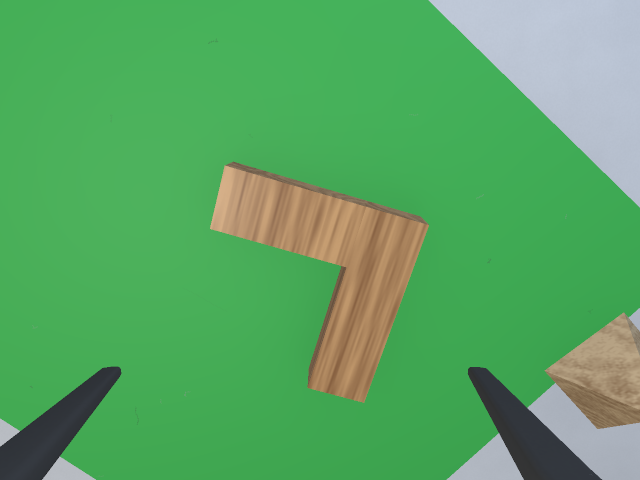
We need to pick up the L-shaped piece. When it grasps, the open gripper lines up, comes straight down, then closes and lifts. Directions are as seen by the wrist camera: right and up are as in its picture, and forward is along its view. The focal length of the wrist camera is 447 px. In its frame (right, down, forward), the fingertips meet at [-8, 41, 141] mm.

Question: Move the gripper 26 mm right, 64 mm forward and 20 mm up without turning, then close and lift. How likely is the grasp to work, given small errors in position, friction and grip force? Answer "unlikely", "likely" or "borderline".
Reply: borderline
